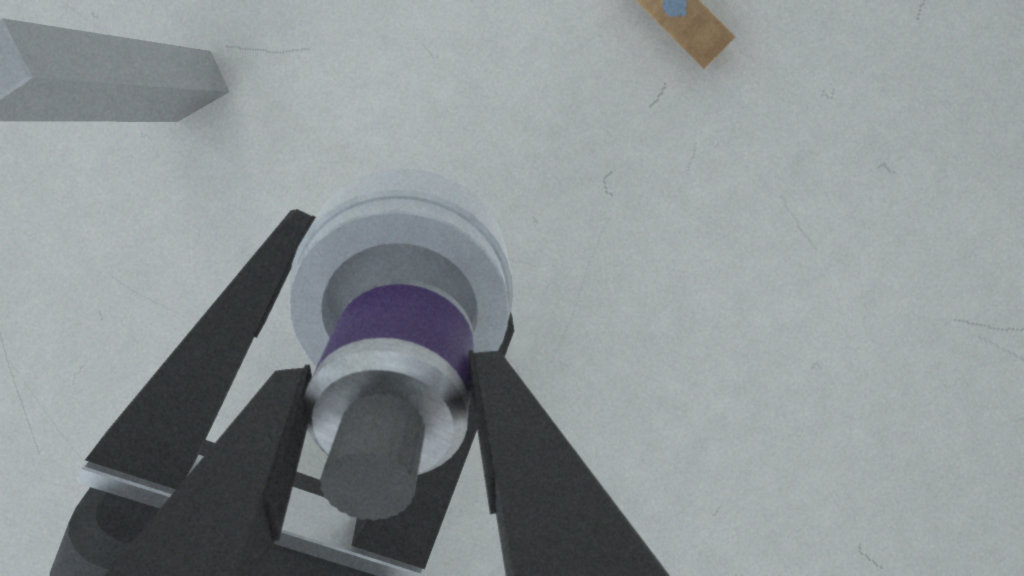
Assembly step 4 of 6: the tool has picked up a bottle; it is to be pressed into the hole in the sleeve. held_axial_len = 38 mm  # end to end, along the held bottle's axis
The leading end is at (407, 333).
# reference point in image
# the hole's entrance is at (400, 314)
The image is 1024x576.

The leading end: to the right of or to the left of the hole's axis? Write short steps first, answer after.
Leading end at (407, 333), hole at (400, 314)
Gap along the axis ≈ 3.3 mm
Pushed straight in, it lands at (409, 324)
Its miss has a component of 9.6 px right
Scale that way ≈ 5.23 px/mm
Offset = 9.6 / 5.23 = 1.8 mm
Answer: right

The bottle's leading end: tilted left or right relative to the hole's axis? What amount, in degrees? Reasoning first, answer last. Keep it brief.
Leading end at (407, 333)
30 mm back along its center line: (379, 444)
If it were straight, that would be at (394, 437)
The difference has a component of 14.4 px left
At about 6.94 px/mm, that's 14.4 / 6.94 = 2.1 mm
Its back end leans asin(2.1 / 30) = 4° that way, so its leading end points right
Answer: right, 4 degrees

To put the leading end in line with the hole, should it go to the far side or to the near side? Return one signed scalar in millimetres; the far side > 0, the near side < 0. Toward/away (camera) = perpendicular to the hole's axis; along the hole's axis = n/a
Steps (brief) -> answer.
Leading end at (407, 333), hole at (400, 314)
Gap along the axis ≈ 3.3 mm
Pushed straight in, it lands at (409, 324)
Its miss has a component of 8.8 px to the far side
Scale that way ≈ 4.5 px/mm
Offset = 8.8 / 4.5 = 2.0 mm
Answer: -2.0

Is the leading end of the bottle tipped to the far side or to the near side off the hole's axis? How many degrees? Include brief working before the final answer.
If it were straight, the bottle would be seen about 31° from end-on
It's seen about 34° from end-on
Its back end leans 34 - 31 = 3° to the far side, so its leading end points to the near side
Answer: near side, 3 degrees
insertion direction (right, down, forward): [-0.09, -0.44, 0.89]
